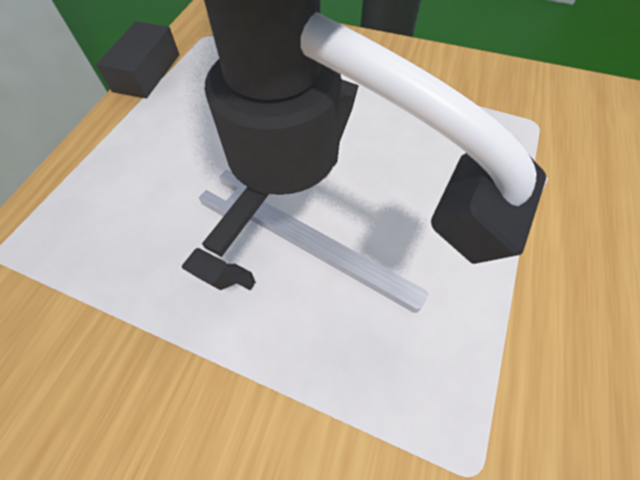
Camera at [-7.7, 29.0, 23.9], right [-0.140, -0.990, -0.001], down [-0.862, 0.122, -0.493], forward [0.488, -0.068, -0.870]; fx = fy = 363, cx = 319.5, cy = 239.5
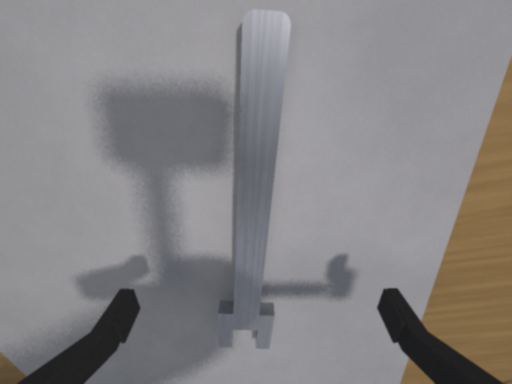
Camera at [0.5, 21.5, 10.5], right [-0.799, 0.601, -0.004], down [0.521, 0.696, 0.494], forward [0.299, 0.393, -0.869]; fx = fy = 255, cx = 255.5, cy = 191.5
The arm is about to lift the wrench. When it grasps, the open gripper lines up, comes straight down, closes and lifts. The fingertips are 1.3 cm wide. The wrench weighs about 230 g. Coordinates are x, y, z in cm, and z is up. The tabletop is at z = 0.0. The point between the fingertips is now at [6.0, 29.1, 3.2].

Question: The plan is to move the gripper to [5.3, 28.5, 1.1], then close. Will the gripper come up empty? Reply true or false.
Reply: true
